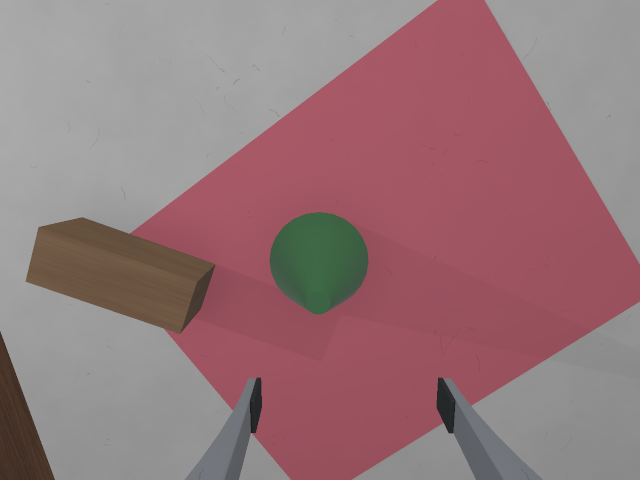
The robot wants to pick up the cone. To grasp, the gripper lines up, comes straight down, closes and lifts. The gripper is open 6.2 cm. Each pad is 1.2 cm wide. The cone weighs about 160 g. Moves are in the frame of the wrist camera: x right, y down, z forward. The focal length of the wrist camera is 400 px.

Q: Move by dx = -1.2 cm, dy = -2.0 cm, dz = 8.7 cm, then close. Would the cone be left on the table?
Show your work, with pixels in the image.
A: Open fingertips: [263, 299] and [372, 299]
Their height above the table: 8.3 cm
Way in: clear.
The fingers overlap it by 1.1 cm from their tips.
Width at the pads: 2.0 cm
Once gripped, the pads press on it about 20° from head-on.
Weight: about 160 g
Center of mass: [318, 270], 0.2 cm horizontally from the middle of where it's gripped
The pads can hold that.
Answer: No

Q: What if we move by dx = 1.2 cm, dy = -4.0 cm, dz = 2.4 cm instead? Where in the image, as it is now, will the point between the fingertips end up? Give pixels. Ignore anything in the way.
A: [373, 274]
